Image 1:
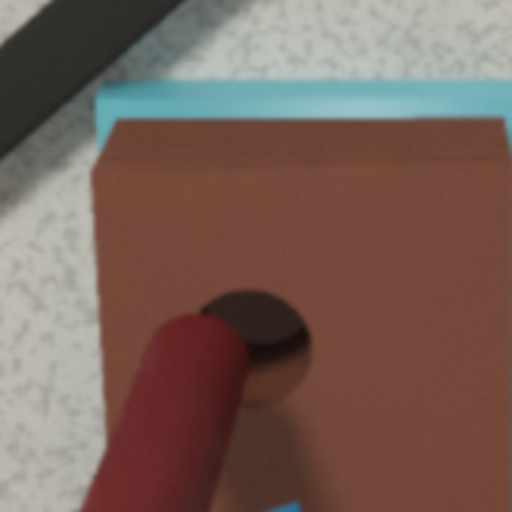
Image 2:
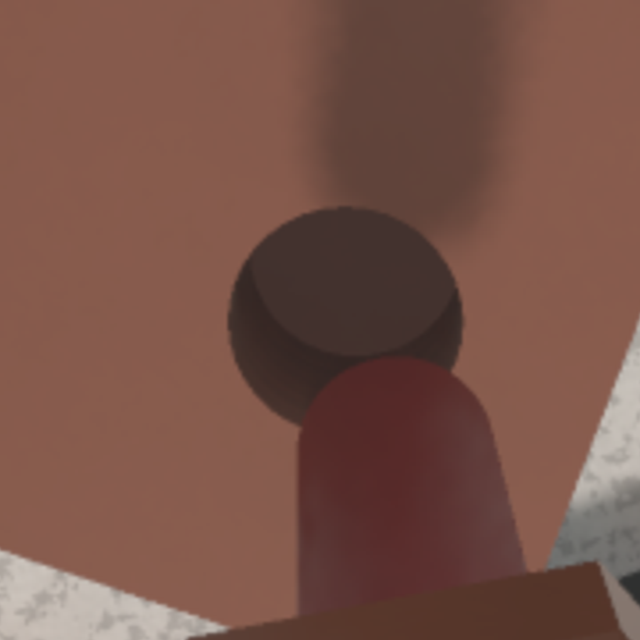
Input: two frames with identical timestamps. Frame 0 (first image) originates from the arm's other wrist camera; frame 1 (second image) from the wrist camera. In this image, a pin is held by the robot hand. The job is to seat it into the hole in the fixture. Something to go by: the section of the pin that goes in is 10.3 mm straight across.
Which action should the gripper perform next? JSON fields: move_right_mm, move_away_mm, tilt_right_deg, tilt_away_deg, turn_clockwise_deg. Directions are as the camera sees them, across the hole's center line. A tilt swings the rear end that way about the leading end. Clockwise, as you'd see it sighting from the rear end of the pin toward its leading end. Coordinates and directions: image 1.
{"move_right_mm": 4.8, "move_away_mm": 2.0, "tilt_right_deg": 2, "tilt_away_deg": -2, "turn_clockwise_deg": 0}

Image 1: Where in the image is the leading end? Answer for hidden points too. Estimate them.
(198, 358)

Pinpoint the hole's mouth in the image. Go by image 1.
(249, 349)

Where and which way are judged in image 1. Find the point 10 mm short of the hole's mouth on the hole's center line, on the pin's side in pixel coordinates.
(243, 383)

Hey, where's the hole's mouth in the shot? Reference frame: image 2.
(345, 322)

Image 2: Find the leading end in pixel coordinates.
(395, 447)

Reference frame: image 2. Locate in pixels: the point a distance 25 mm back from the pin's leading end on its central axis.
(412, 587)

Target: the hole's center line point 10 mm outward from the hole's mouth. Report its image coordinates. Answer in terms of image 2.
(339, 363)

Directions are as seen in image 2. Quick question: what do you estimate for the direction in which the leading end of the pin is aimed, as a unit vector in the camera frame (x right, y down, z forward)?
[-0.09, -0.20, 0.98]

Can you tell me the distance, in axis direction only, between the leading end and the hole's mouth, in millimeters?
11.0 mm

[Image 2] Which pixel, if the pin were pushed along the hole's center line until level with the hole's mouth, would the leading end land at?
(398, 397)

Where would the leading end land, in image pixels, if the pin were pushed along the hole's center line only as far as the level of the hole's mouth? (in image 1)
(207, 321)
